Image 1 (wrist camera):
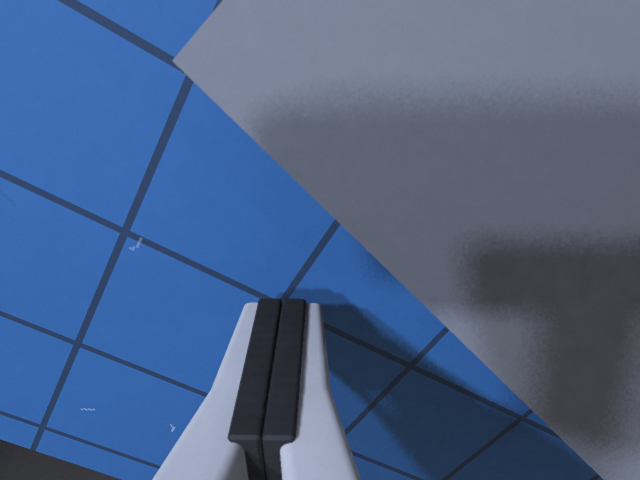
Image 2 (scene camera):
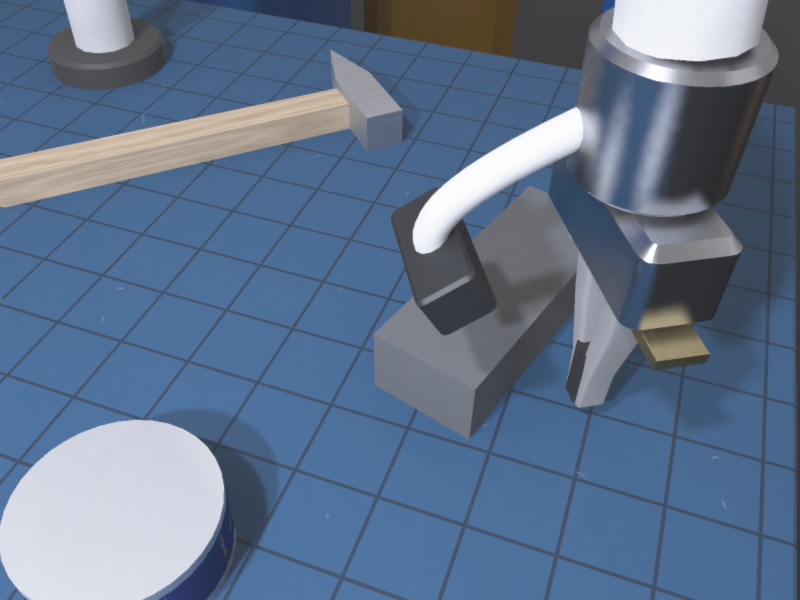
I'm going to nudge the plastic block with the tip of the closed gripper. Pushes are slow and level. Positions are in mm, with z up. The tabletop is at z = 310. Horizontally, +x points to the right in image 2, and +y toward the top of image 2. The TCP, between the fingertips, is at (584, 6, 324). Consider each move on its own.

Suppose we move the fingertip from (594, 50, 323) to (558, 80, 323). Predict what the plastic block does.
It slides, and turns counterclockwise by about 25° (seen from above).

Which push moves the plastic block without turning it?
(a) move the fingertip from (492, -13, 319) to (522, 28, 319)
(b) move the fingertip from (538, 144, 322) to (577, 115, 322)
(a)

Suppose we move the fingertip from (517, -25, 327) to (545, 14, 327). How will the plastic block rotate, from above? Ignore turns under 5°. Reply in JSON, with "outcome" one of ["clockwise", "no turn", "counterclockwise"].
{"outcome": "counterclockwise"}

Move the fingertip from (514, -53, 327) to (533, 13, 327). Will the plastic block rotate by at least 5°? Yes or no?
No

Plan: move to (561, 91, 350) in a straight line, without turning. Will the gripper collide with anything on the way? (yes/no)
yes

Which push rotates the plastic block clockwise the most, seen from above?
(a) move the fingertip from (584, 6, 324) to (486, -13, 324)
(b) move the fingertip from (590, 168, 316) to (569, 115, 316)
(a)

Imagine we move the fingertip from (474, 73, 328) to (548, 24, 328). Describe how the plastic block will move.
It slides, and turns counterclockwise by about 40° (seen from above).

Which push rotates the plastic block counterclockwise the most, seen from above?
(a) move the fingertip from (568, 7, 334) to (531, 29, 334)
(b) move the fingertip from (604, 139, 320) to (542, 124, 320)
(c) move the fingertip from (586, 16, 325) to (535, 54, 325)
(b)

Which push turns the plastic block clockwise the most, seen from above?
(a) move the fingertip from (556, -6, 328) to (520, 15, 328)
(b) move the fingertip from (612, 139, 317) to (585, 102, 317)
(a)

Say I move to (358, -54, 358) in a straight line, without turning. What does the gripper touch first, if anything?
The plastic block
